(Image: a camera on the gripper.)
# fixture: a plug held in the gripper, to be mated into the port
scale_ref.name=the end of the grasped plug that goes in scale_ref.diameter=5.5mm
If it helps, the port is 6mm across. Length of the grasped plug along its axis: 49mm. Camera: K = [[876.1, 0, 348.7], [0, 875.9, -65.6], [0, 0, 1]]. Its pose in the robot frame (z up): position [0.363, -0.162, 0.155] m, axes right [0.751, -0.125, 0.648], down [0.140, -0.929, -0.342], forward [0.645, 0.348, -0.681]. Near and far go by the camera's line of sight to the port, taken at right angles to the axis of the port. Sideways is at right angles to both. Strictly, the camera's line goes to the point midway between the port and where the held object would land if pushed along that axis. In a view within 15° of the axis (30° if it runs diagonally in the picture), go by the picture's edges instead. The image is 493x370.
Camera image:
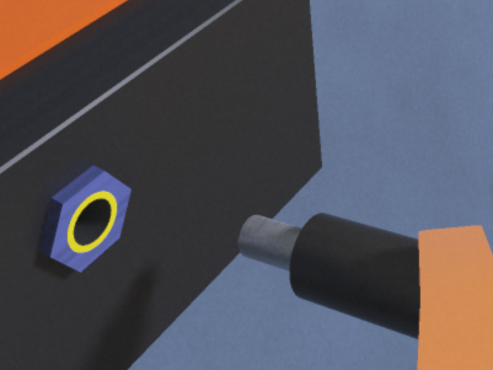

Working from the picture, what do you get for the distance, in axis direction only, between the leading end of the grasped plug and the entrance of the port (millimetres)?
11.2 mm
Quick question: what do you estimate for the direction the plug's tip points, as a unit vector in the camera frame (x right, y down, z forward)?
[-0.84, -0.06, 0.54]
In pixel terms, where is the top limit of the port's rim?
(105, 199)
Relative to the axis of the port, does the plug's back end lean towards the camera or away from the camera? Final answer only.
Towards
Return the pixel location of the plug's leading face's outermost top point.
(252, 220)
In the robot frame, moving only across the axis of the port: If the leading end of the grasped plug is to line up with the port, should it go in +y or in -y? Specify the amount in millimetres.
-y, 2.0 mm
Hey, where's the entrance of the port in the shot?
(92, 221)
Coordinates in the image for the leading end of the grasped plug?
(246, 234)
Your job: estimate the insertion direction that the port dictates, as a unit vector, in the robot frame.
[-0.33, 0.49, -0.81]
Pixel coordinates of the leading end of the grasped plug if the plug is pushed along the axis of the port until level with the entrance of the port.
(185, 202)
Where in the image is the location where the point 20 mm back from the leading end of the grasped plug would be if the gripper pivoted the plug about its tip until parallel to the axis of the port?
(373, 298)
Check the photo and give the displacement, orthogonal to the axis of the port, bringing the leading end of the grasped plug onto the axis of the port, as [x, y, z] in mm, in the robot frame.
[-16.6, -2.0, 5.5]
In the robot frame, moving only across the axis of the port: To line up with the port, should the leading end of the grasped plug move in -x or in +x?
-x
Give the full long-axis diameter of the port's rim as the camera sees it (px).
53 px
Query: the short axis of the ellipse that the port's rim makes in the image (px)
30 px
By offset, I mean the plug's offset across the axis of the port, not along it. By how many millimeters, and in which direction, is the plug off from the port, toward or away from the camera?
16.0 mm away from the camera
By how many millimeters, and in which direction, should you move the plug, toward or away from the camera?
16.0 mm toward the camera
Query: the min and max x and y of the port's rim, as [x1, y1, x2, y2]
[73, 198, 111, 245]
